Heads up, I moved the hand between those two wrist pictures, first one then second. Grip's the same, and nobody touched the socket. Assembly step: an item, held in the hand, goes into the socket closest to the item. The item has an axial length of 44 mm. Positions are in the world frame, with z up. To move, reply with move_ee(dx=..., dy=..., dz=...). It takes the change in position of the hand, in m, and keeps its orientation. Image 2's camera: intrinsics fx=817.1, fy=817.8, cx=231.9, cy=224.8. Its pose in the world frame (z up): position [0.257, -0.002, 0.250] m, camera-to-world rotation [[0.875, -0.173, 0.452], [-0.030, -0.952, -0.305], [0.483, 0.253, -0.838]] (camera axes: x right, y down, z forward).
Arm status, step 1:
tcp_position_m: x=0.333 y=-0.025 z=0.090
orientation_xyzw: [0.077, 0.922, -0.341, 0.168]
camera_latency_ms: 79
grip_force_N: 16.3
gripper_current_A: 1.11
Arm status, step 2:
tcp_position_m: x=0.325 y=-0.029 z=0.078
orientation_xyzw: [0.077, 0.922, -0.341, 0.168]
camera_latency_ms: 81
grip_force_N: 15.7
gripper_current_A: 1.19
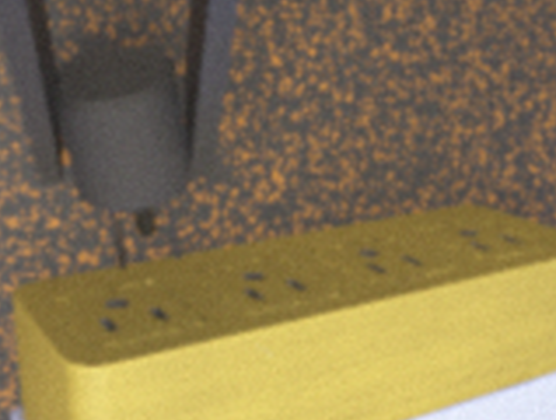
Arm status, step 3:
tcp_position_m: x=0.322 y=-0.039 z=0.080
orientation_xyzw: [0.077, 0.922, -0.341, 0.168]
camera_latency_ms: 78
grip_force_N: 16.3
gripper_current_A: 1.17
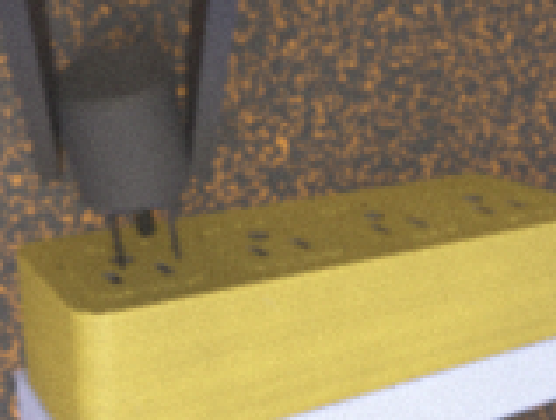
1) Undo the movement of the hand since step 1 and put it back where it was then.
move_ee(dx=0.011, dy=0.014, dz=0.010)

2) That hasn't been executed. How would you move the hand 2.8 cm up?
move_ee(dx=0.000, dy=0.000, dz=0.028)
